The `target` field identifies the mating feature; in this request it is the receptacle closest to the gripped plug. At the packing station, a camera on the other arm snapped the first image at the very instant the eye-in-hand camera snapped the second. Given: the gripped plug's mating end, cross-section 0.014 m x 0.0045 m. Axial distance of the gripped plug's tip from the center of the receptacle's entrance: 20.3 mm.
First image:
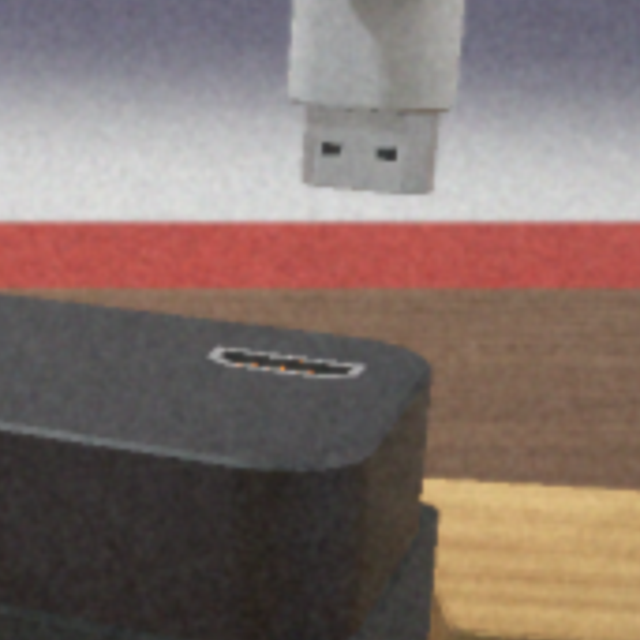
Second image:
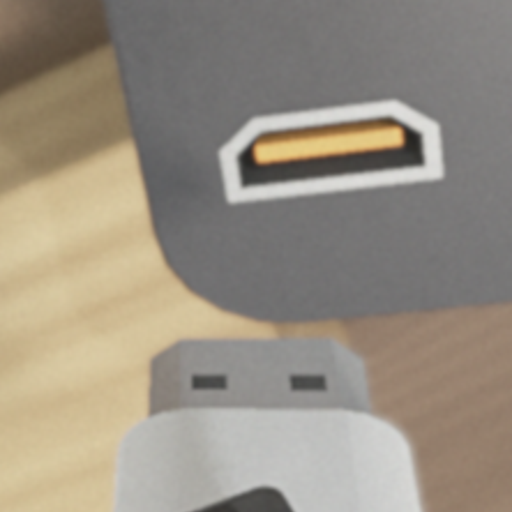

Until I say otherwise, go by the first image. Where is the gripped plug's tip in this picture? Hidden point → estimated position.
[362, 188]
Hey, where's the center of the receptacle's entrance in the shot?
[283, 364]
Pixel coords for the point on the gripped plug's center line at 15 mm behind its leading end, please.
[373, 52]
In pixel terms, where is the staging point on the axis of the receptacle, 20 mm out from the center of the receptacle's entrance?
[294, 190]
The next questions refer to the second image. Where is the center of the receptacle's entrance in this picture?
[329, 150]
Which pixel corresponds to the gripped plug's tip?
[255, 360]
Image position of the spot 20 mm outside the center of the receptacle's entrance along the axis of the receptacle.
[352, 310]
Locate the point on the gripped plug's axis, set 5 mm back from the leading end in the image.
[258, 417]
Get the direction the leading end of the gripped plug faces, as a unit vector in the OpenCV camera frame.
[0.07, -0.52, 0.85]
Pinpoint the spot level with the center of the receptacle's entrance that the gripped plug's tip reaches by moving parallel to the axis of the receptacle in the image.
[248, 193]
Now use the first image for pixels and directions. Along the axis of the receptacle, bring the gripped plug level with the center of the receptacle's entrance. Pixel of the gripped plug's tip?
[349, 365]
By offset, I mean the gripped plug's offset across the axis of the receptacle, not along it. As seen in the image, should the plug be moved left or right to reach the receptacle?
Left
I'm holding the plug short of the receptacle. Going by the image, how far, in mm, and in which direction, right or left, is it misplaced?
7.2 mm, right
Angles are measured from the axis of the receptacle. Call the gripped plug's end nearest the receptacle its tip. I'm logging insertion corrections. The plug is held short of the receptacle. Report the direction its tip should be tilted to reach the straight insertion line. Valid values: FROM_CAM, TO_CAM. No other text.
FROM_CAM
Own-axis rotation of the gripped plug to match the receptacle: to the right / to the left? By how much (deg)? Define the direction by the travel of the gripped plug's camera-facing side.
right, 8°
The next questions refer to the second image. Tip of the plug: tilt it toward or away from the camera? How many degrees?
Away, 4°
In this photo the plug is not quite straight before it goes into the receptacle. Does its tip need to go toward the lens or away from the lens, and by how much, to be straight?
Away from the lens, 4°
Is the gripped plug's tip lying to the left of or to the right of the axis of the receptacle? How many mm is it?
left, 6.6 mm
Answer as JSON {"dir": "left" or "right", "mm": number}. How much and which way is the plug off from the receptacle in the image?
{"dir": "left", "mm": 6.6}
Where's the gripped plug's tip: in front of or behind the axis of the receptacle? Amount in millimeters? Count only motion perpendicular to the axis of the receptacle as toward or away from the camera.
behind, 3.4 mm
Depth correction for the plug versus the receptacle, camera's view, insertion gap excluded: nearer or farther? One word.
nearer
